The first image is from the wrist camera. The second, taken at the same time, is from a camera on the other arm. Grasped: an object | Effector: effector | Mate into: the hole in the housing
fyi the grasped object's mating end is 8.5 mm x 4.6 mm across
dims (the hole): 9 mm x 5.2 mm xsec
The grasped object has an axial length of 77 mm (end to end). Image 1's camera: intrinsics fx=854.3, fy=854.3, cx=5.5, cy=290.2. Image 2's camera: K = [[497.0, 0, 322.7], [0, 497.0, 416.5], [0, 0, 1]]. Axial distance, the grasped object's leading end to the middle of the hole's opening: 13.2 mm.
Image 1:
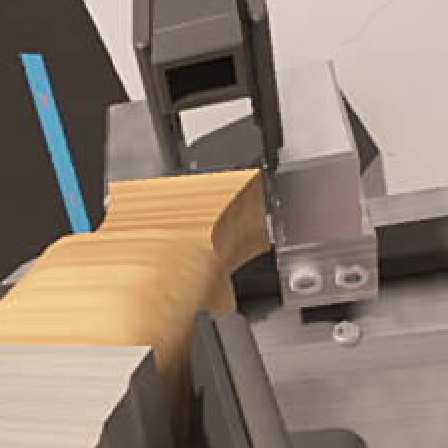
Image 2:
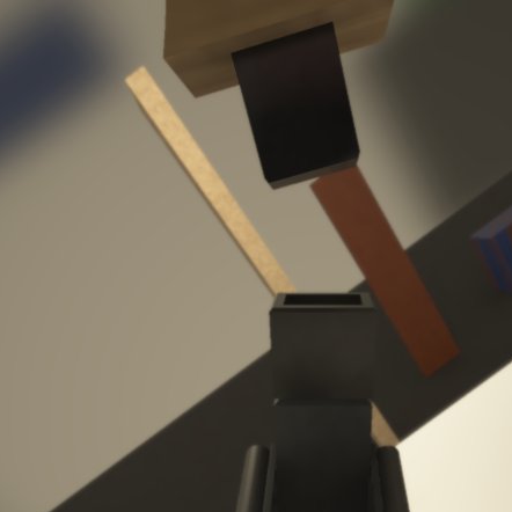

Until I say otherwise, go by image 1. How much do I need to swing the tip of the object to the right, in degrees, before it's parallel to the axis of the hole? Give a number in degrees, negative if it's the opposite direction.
-15.4
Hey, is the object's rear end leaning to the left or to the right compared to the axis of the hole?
Left
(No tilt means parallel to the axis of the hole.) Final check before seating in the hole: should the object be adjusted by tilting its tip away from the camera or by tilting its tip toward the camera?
It should be adjusted by tilting its tip 7.7° toward the camera.
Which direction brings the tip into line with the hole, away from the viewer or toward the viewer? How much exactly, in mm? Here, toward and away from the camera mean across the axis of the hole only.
Toward, 8.5 mm
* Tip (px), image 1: [208, 183]
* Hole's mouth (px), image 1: [201, 79]
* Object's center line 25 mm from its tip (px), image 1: [148, 273]
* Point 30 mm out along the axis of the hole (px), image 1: [208, 191]
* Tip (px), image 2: [313, 174]
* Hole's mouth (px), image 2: [323, 299]
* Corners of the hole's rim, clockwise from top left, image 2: [286, 294], [360, 294], [363, 305], [282, 305]
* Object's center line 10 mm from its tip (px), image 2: [283, 47]
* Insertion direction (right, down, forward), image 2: [0.00, 0.89, 0.45]
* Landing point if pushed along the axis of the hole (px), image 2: [314, 319]
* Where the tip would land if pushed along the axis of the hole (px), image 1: [205, 136]
